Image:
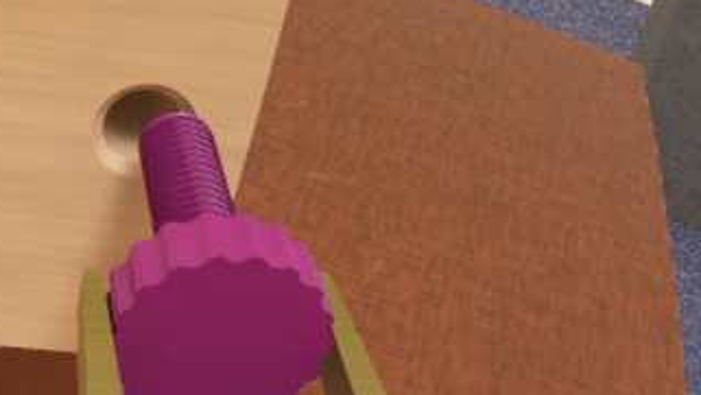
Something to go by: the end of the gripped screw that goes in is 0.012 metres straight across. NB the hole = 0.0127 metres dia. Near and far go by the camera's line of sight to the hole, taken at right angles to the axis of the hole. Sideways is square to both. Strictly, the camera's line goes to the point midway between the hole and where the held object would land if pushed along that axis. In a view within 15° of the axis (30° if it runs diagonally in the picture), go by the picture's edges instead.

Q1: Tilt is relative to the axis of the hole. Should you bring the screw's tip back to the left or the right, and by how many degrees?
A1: The left, 2.9°
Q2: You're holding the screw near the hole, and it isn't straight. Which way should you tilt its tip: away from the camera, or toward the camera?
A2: away
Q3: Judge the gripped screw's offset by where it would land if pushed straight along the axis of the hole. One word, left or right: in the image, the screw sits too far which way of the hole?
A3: right
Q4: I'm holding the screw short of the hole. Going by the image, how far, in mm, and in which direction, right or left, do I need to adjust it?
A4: 4.0 mm, left
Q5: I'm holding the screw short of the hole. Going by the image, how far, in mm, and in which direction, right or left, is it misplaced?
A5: 4.0 mm, right
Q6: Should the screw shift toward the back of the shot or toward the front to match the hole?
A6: Toward the front
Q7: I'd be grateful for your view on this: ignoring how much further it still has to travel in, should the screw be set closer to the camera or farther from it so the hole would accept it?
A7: closer
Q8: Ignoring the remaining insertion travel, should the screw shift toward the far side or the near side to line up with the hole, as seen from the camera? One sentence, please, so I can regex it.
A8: It should shift toward the near side.
